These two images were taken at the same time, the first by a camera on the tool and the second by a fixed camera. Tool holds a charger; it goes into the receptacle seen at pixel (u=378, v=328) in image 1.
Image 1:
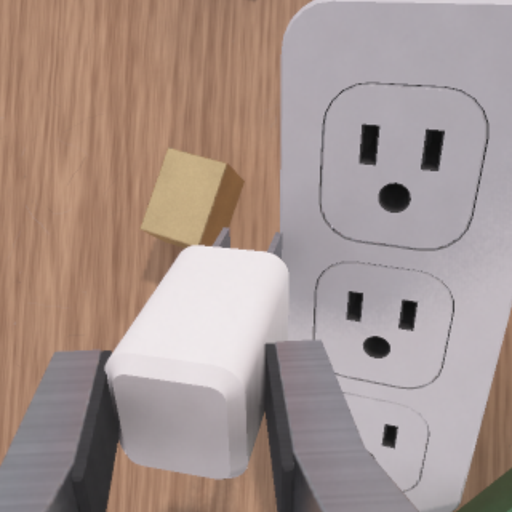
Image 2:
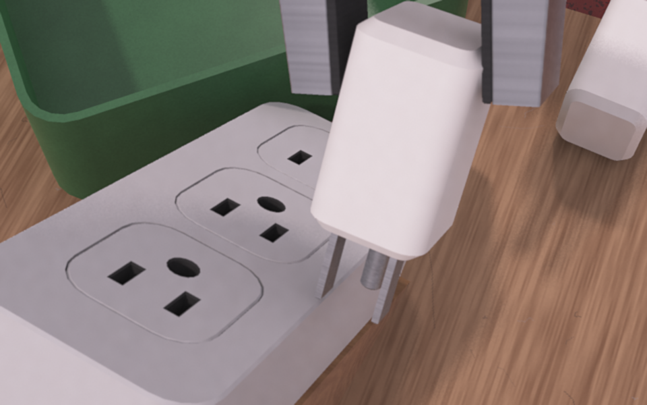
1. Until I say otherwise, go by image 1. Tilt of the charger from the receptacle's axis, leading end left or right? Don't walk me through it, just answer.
Left
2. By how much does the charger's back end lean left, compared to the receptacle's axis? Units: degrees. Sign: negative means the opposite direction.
-5
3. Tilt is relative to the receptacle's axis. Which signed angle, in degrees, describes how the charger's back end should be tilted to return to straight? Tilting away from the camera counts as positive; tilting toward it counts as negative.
+2°
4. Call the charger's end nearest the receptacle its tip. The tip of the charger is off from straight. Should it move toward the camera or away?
toward
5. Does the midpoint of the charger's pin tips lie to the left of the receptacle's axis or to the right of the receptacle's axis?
Left
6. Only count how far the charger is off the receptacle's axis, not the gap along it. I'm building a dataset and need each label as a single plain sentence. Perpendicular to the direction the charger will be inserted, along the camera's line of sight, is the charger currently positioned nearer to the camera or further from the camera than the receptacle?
It is positioned nearer to the camera.
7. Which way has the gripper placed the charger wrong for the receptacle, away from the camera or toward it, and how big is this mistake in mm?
Toward the camera, 4 mm.
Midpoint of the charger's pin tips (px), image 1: (253, 259)
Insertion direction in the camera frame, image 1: [0.34, -0.55, 0.77]
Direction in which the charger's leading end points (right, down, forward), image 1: [0.25, -0.56, 0.79]
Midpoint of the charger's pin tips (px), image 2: (360, 295)
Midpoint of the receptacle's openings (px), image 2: (260, 212)
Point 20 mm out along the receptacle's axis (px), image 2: (286, 135)
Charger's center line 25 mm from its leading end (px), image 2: (391, 188)
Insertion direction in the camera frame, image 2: [-0.31, 0.84, 0.44]
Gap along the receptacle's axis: 2 mm
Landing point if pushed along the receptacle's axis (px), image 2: (357, 303)
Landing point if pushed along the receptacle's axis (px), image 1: (256, 256)
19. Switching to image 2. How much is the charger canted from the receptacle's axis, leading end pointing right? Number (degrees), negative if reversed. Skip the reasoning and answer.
5
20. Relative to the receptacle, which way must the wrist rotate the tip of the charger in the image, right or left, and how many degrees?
Left, 5 degrees
